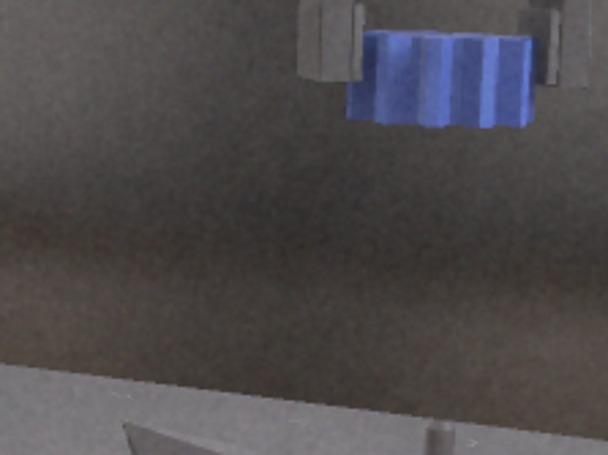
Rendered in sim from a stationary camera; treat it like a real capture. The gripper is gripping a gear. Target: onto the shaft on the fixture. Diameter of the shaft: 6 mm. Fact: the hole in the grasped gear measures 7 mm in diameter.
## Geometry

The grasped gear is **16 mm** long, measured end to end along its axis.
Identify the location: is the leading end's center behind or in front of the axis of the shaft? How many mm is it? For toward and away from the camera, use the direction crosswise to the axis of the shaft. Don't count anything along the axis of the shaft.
Hard to tell from this view: somewhere between 5.0 mm in front and 6.0 mm behind. I'd look again from closer, or from another side.

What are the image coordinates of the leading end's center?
[438, 119]

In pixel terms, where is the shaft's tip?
[440, 420]

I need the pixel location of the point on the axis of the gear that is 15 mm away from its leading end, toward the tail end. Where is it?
[442, 40]

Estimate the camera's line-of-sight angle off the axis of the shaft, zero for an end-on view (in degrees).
78°

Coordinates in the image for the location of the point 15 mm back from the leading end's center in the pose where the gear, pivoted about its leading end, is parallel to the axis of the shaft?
[442, 40]

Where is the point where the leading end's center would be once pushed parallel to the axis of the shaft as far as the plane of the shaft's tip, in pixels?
[423, 419]

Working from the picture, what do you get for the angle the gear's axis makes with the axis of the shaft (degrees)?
0°
